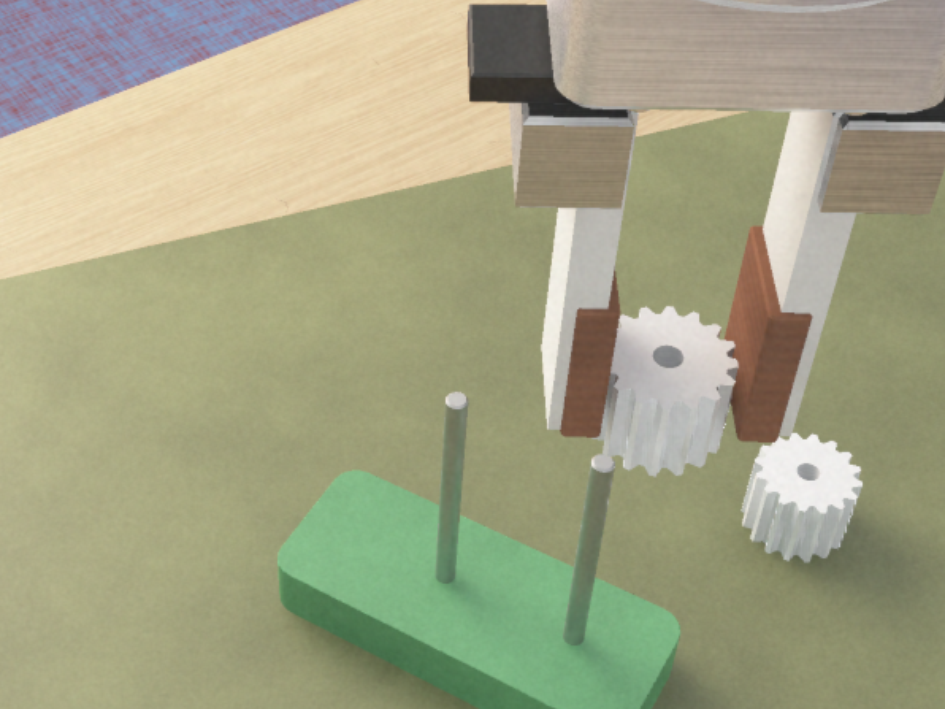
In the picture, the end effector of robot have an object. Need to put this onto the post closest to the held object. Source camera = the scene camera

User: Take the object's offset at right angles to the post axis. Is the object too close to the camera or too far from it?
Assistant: Too close

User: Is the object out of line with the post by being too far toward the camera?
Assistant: Yes

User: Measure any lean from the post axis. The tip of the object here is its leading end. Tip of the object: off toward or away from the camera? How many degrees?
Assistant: Away, 3°

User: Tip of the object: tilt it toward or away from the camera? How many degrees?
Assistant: Toward, 3°

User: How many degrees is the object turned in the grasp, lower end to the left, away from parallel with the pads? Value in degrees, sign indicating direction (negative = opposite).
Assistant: -1

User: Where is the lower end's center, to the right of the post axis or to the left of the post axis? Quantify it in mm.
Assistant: Right, 9.2 mm

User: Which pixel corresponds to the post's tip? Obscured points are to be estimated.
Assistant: (603, 461)

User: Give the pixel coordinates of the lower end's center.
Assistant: (654, 423)

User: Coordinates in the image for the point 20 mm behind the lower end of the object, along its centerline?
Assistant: (667, 361)

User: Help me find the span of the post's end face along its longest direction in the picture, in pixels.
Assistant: 20 px

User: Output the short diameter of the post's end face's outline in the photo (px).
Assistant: 14 px

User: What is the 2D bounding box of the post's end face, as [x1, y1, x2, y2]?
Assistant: [593, 454, 613, 469]

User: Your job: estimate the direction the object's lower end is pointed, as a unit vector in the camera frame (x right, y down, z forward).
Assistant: [0.05, 0.66, 0.75]

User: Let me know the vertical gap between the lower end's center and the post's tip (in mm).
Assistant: 16.1 mm

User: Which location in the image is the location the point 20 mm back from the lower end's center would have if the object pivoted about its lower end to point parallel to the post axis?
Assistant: (667, 358)

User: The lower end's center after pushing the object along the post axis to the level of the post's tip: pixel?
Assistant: (644, 473)
